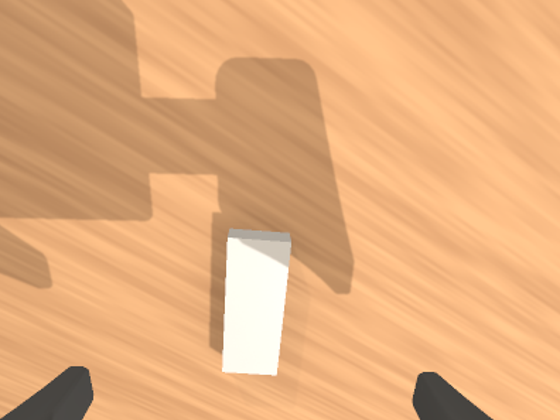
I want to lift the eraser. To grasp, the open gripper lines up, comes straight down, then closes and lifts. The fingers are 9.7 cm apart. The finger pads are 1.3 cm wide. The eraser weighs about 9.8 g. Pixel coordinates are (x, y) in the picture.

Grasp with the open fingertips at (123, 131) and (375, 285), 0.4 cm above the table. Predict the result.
A finger catches its edge, and pushes it aside.
